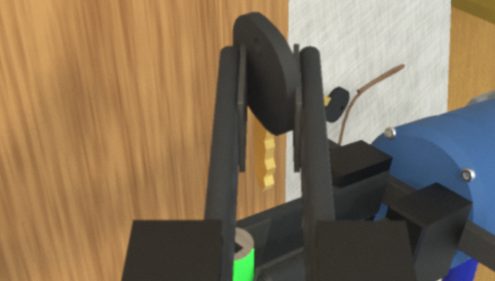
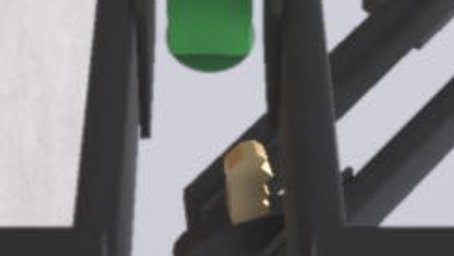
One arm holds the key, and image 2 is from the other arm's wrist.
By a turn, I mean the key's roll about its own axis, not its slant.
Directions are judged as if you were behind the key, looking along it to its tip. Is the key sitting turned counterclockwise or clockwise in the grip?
counterclockwise
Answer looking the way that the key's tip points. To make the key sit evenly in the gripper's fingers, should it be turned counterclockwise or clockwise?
clockwise
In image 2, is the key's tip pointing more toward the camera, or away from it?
toward
